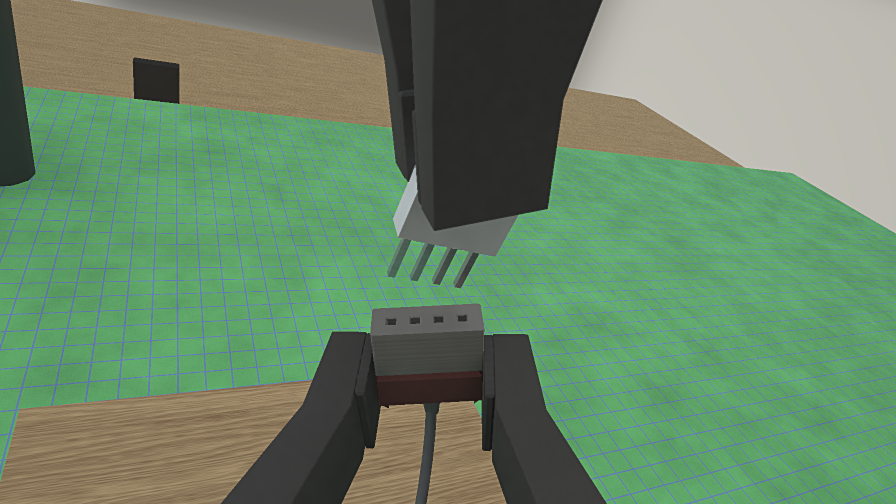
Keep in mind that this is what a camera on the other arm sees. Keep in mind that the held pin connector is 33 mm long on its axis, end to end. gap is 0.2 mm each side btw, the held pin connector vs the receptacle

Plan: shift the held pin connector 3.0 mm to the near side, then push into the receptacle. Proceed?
No. Tilt the held pin connector's tail end 24° left, pivoting on its tip. Roll it 11° clockwise, as seen from its tail end. Then make that move, and slide it straight in.
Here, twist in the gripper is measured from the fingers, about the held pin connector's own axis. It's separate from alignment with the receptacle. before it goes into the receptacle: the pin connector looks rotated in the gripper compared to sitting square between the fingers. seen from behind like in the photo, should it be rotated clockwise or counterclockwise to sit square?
counterclockwise
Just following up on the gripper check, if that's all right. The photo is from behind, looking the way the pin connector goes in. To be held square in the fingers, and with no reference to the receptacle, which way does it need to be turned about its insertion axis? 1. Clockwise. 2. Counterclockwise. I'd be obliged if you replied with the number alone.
2
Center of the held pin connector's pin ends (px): [424, 280]
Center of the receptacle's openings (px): [427, 319]
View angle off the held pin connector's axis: 56°
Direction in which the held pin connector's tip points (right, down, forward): [-0.38, 0.77, 0.51]
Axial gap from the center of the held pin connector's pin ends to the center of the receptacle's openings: 8.2 mm
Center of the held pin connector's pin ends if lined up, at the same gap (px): [425, 289]
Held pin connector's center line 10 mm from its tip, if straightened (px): [422, 240]
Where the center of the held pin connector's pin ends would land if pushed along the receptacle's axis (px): [426, 309]
